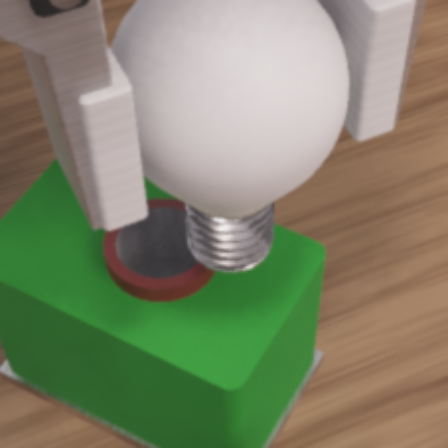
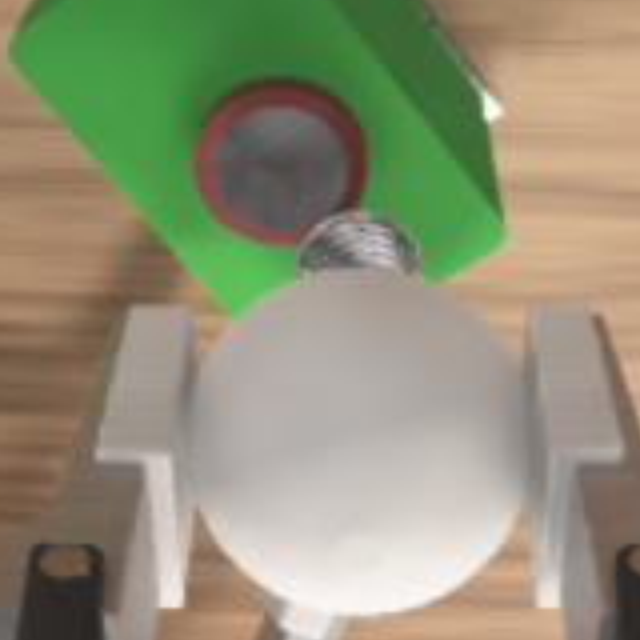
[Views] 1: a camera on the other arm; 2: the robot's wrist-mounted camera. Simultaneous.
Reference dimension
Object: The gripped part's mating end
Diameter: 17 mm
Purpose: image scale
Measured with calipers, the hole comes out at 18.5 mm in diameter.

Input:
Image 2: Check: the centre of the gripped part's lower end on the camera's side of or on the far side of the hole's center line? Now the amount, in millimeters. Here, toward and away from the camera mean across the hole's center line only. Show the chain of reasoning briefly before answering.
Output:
Image 2: leading end at [360, 262], hole at [279, 169]
Image 1: leading end at [230, 240], hole at [161, 242]
Let g be the gap along the axis, d the offset away from image 2's camera, and s the offset to the right in image 2
s ≈ 11.3 mm
In image 2 it looks 11.2 mm out along the axis: 0.46 g + 0.89 d - 0.05 s = 11.2
In image 1 it looks -1.1 mm out along the axis: 0.62 g - 0.76 d + 0.2 s = -1.1
Solving: g = 6.6 mm, d = 9.8 mm
Answer: 9.8 mm to the far side
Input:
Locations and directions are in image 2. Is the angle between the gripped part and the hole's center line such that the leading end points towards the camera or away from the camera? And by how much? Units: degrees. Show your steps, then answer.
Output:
If it were straight, the gripped part would be seen about 30° from end-on
It's seen about 30° from end-on
Its tail end leans 30 - 30 = 0°
Answer: 0 degrees
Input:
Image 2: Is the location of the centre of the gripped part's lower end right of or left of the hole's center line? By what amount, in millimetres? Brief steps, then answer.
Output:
Leading end at [360, 262], hole at [279, 169]
Gap along the axis ≈ 6.6 mm
Pushed straight in, it lands at [360, 238]
Its miss has a component of 83.5 px right
Scale that way ≈ 7.4 px/mm
Offset = 83.5 / 7.4 = 11.3 mm
Answer: 11.3 mm right
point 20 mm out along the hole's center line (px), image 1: [153, 175]
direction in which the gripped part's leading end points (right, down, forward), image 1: [0.00, 0.56, 0.83]
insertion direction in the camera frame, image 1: [0.00, 0.56, 0.83]
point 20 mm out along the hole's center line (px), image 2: [272, 244]
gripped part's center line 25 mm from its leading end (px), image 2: [360, 368]
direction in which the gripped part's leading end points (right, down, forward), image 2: [0.00, -0.40, 0.91]
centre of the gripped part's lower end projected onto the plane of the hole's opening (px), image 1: [230, 261]
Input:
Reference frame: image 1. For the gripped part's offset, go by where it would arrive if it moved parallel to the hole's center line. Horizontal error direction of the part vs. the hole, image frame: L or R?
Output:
R
